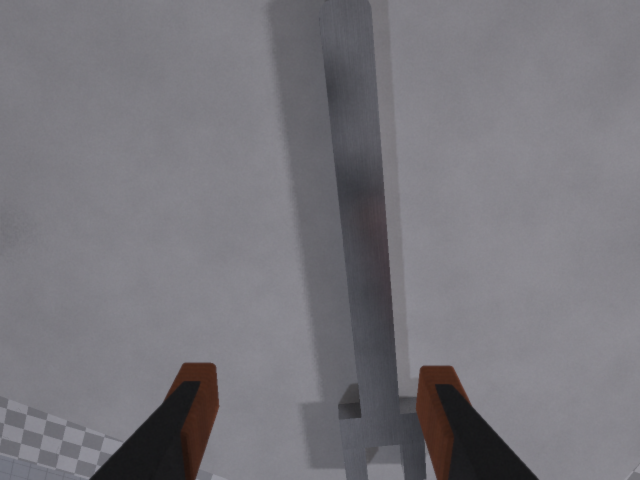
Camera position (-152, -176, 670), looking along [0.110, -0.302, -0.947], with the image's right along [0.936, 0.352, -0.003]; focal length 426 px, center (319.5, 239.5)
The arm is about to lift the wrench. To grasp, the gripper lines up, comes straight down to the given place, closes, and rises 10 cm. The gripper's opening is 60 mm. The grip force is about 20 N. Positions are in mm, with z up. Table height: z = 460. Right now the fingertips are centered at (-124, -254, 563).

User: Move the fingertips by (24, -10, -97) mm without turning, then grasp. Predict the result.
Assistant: It's held firmly, and lifts cleanly.

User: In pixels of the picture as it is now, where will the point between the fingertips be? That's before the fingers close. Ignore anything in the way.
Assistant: (354, 297)

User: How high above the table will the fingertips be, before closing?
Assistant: 6 mm

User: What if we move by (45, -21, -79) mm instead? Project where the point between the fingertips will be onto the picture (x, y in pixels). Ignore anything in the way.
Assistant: (387, 344)

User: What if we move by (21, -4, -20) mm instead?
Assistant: (369, 376)
